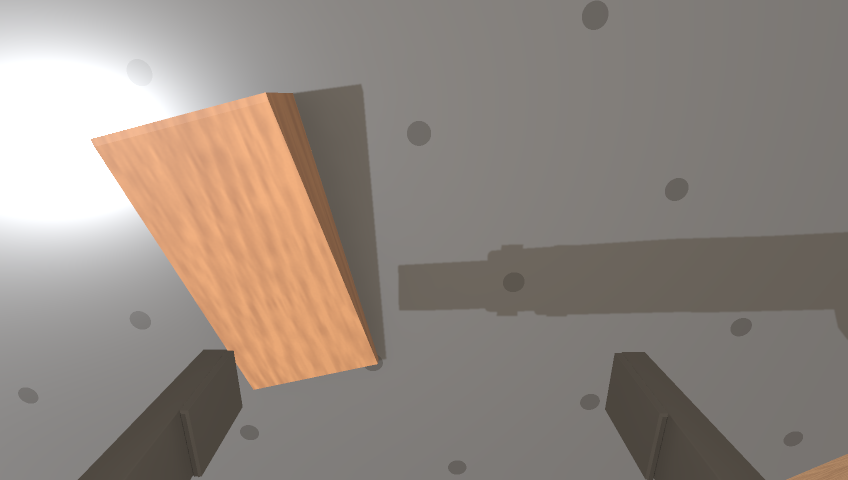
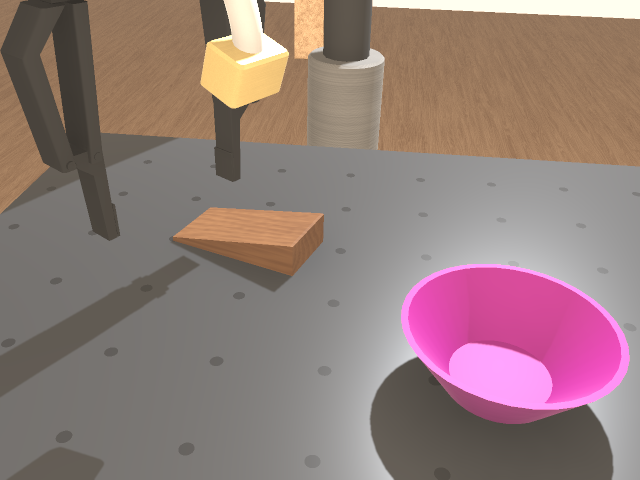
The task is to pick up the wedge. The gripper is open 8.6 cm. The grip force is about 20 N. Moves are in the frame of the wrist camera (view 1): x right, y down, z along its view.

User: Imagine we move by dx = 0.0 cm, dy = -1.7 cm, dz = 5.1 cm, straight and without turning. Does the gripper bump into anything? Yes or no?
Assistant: Yes

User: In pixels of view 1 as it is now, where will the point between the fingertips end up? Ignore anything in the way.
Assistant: [424, 283]
